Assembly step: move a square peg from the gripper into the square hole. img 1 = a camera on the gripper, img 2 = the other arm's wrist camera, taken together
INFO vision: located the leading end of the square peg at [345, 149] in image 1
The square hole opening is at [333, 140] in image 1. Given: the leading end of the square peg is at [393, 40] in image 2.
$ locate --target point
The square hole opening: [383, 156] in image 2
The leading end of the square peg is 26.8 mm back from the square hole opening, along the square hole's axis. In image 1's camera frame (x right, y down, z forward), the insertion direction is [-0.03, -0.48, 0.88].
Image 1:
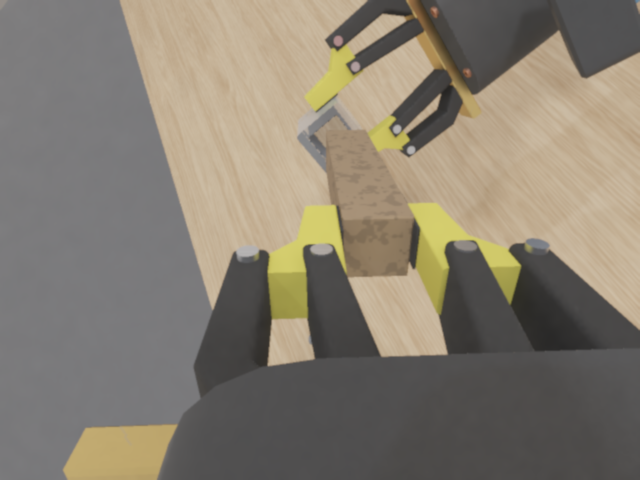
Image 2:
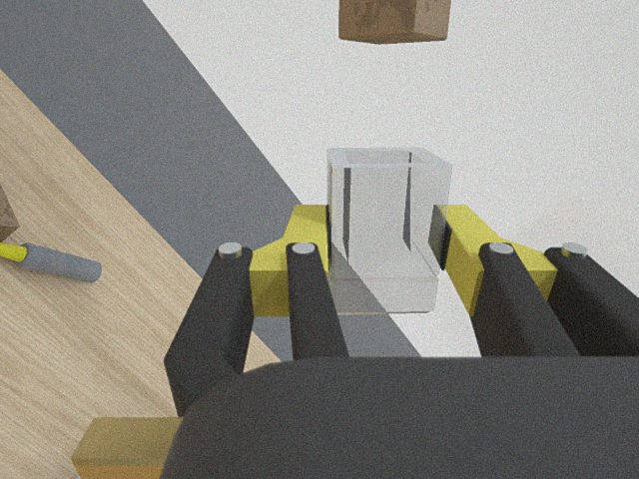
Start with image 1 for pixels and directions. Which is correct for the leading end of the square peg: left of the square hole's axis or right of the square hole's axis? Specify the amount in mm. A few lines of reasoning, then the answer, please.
Tip at [345, 149], square hole at [333, 140]
Gap along the axis ≈ 26.8 mm
Pushed straight in, it lands at [340, 134]
Its miss has a component of 7.0 px right
Scale that way ≈ 1.9 px/mm
Offset = 7.0 / 1.9 = 3.7 mm
Final answer: Right, 3.7 mm
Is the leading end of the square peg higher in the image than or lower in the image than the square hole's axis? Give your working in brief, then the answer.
Tip at [345, 149], square hole at [333, 140]
Gap along the axis ≈ 26.8 mm
Pushed straight in, it lands at [340, 134]
Its miss has a component of 5.7 px up in the image
Scale that way ≈ 1.91 px/mm
Offset = 5.7 / 1.91 = 3.0 mm
Final answer: Higher
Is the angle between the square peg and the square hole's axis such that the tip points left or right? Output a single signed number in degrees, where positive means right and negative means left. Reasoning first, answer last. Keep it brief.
Tip at [345, 149]
50 mm back along its center line: [357, 189]
If it were straight, that would be at [357, 189]
The difference has a component of 0.0 px left
At about 2.83 px/mm, that's 0.0 / 2.83 = 0.0 mm
Its back end leans asin(0.0 / 50) = 0° that way
Final answer: 0
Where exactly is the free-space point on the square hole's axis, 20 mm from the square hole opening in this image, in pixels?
[336, 151]
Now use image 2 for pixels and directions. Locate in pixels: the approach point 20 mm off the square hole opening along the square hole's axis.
[387, 73]
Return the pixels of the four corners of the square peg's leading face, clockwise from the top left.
[341, 39], [412, 34], [444, 40], [378, 44]
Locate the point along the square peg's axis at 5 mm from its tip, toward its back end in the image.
[395, 15]
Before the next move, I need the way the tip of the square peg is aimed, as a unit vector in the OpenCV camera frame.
[0.00, 0.93, 0.38]
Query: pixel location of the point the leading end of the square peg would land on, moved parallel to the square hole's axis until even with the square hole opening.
[386, 159]
